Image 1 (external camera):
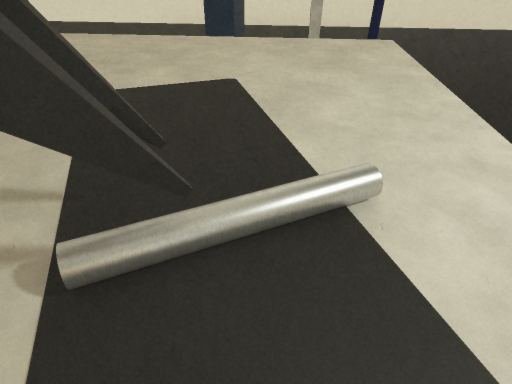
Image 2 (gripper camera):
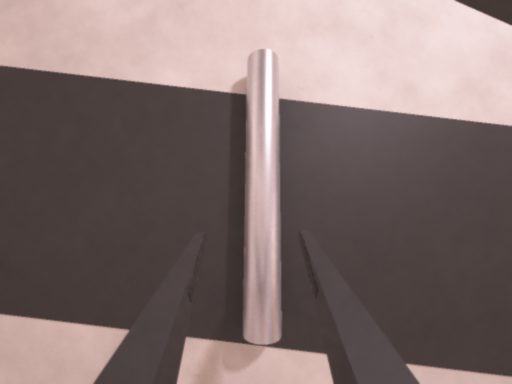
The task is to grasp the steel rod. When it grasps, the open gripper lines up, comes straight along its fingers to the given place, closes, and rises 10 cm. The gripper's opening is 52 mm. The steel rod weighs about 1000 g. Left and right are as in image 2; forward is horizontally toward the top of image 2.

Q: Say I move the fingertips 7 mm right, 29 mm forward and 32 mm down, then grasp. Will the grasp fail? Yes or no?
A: Yes

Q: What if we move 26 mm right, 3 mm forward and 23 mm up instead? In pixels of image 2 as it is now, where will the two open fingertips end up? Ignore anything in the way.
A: (253, 230) and (365, 228)
